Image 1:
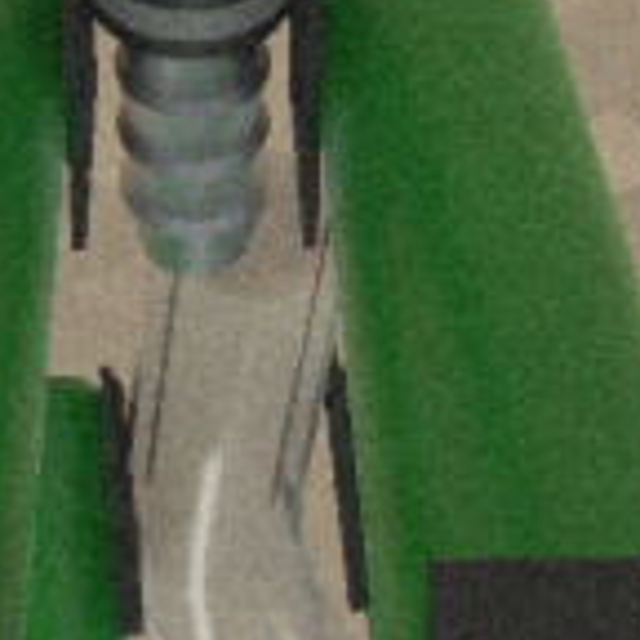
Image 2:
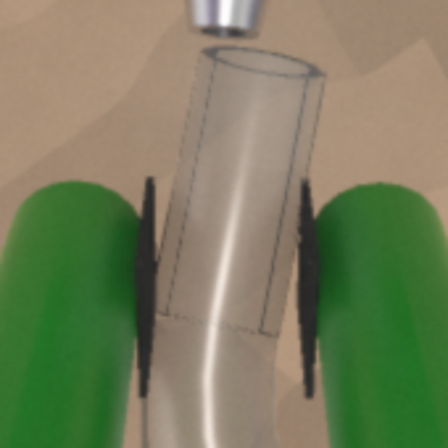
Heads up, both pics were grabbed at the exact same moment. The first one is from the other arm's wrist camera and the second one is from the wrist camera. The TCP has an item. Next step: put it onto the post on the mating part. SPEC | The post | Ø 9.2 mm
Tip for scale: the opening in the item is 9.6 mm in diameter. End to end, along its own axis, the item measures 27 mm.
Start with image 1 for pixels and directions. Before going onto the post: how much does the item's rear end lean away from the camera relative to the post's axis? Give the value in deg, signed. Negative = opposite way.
-1
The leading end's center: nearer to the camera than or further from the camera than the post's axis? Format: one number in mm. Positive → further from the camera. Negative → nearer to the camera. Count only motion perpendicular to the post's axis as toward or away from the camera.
+3.1
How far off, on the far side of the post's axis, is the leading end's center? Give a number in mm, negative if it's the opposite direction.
+3.1
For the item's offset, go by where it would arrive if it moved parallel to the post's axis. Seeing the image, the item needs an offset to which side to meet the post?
The left
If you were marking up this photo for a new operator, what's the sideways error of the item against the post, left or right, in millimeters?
Right, 3.9 mm
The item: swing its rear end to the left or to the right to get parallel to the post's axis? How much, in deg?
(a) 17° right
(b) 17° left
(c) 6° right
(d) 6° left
c
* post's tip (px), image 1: (194, 230)
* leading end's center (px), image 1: (256, 217)
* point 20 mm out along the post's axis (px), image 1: (197, 430)
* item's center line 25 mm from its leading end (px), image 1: (216, 458)
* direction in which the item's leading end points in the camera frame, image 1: [0.10, -0.81, -0.58]
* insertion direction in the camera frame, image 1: [-0.01, -0.80, -0.59]
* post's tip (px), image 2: (223, 32)
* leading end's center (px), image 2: (262, 62)
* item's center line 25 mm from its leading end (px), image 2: (216, 308)
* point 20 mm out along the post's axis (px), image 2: (207, 234)
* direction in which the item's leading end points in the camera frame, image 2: [0.19, -0.98, 0.10]
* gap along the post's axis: 2.2 mm
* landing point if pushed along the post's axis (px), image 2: (264, 41)
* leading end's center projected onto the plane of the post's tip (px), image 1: (256, 193)
